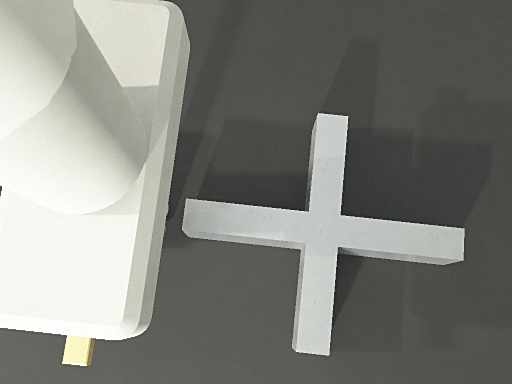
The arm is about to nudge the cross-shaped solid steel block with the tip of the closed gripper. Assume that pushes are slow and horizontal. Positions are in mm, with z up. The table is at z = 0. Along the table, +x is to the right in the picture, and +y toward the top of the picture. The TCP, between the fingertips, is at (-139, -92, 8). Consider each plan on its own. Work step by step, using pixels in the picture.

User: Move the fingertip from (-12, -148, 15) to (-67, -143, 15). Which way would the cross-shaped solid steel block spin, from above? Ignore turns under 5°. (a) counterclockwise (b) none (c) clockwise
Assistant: Center of mass: (319, 233)
Path: (396, 325) to (290, 313)
Looking along the push, its line passes 44 mm left of the center of mass.
Pushing on the left turns it clockwise.
Answer: c

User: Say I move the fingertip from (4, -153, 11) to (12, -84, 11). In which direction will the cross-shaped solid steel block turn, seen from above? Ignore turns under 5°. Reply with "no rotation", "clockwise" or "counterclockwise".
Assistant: Center of mass: (319, 233)
Path: (425, 334) to (431, 204)
Looking along the push, its line passes 60 mm right of the center of mass.
Pushing on the right turns it counterclockwise.
Answer: counterclockwise

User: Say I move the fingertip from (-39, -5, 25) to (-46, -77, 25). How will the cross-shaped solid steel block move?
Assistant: Center of mass: (319, 233)
Path: (339, 59) to (328, 186)
Looking along the push, its line passes 2 mm left of the center of mass.
That leaves almost no lever to turn it.
Answer: It slides along with almost no turn.

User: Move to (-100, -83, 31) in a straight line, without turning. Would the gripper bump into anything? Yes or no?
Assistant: Path of the gripper's tip: (157, 219) to (227, 194)
Height above the table: 8 mm to 31 mm
After 15 mm, a finger hits the cross-shaped solid steel block at (183, 221).
Answer: Yes

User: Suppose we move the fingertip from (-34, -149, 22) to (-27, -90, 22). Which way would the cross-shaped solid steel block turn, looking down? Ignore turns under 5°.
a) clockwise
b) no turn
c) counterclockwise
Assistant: Center of mass: (319, 233)
Path: (357, 327) to (365, 211)
Looking along the push, its line passes 22 mm right of the center of mass.
Pushing on the right turns it counterclockwise.
Answer: c
